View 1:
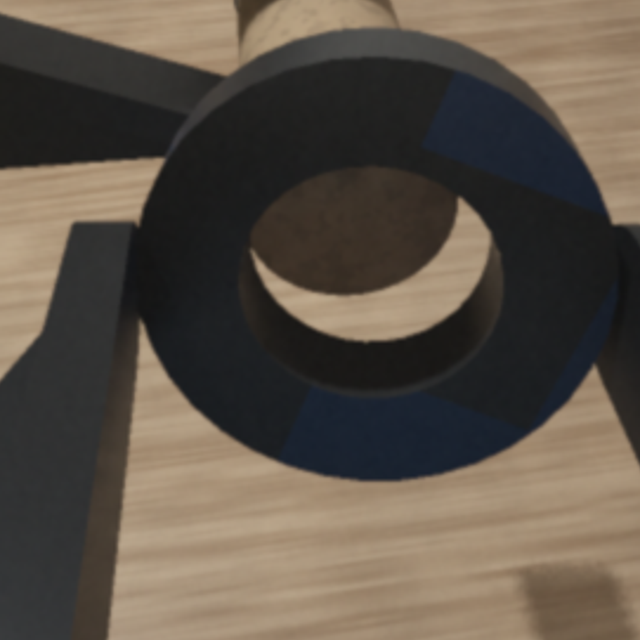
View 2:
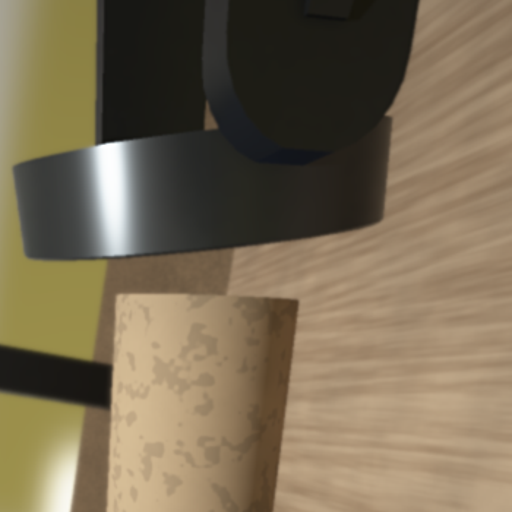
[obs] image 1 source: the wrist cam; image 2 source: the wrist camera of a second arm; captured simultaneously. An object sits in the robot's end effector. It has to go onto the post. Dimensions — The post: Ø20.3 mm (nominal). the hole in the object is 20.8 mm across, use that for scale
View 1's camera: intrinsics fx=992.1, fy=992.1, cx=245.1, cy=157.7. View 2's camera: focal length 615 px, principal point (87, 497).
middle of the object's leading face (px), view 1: (368, 238)
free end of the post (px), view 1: (350, 211)
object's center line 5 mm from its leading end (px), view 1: (368, 265)
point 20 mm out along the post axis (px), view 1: (377, 360)
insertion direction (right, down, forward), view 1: [-0.02, -0.52, 0.85]
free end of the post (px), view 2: (205, 297)
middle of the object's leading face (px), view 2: (194, 237)
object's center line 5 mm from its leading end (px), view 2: (193, 187)
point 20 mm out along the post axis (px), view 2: (222, 95)
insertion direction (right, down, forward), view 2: [-0.03, 0.96, 0.29]
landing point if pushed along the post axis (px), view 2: (189, 297)
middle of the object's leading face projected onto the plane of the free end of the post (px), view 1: (360, 198)
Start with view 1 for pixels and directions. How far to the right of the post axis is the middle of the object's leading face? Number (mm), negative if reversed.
+1.2
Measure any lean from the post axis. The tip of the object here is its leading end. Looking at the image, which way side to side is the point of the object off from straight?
Right
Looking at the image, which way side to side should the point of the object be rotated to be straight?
Left
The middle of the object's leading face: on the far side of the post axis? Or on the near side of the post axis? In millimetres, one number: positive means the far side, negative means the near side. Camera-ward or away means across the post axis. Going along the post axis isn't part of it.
-1.3
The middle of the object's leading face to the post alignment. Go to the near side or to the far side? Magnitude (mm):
1.3 mm to the far side
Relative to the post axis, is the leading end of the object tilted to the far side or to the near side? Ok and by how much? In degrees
10.8 deg to the far side
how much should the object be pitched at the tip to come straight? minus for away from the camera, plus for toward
+10.8°
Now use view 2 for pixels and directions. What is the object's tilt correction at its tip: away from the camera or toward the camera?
The tip needs 10.1° toward the camera.
